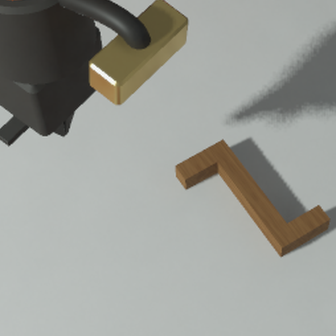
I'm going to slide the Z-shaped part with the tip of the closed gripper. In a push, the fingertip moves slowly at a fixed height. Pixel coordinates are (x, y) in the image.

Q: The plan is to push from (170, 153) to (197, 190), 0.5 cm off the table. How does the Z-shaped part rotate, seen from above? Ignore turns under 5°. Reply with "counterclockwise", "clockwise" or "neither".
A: counterclockwise
